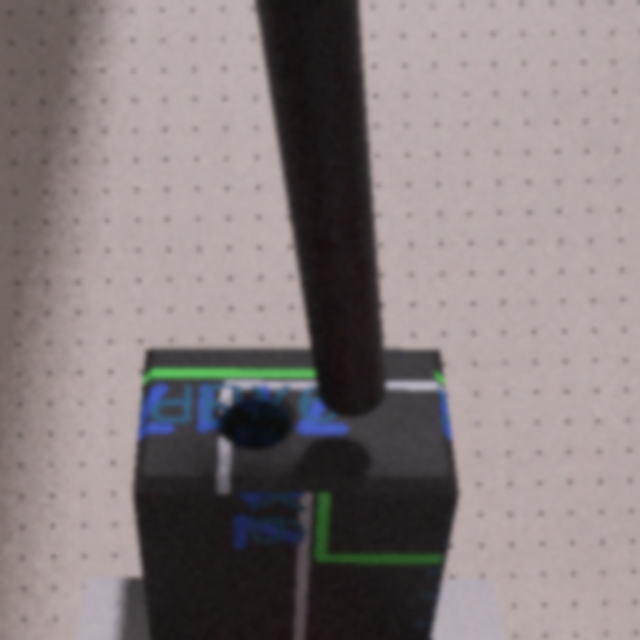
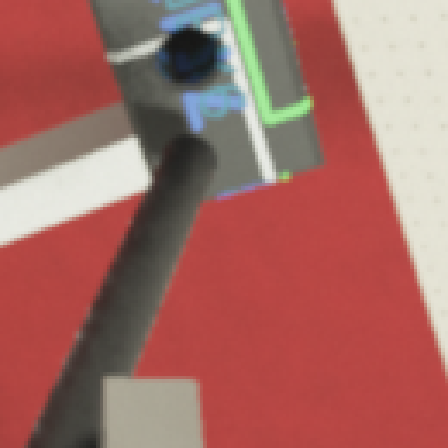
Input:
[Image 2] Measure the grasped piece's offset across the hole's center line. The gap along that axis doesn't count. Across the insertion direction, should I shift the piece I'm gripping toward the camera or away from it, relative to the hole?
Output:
I should shift it toward the camera.
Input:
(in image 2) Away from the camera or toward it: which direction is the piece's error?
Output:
Away from the camera.
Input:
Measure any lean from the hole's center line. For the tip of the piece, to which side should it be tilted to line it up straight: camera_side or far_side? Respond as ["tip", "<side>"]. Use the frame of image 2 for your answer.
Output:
["tip", "camera_side"]
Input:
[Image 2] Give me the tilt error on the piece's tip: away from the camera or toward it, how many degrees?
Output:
Away from the camera, 6.3°
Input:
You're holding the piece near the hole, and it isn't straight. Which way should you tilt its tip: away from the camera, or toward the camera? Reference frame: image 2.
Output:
toward
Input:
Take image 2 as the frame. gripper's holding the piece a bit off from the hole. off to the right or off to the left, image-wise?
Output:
to the left
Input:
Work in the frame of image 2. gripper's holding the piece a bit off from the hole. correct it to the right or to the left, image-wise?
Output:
to the right
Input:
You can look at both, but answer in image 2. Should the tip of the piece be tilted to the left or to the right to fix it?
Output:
The tip should be tilted to the left.
